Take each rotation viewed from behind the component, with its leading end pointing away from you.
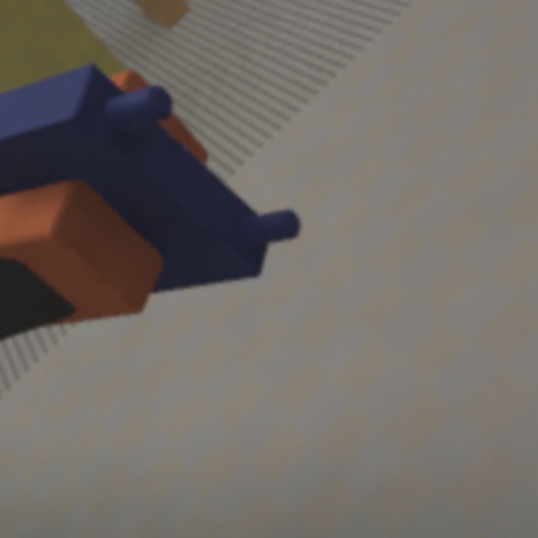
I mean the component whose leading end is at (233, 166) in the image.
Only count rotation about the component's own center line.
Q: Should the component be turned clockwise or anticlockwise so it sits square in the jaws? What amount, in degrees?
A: Anticlockwise, 6 deg

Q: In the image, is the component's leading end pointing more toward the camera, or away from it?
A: Toward
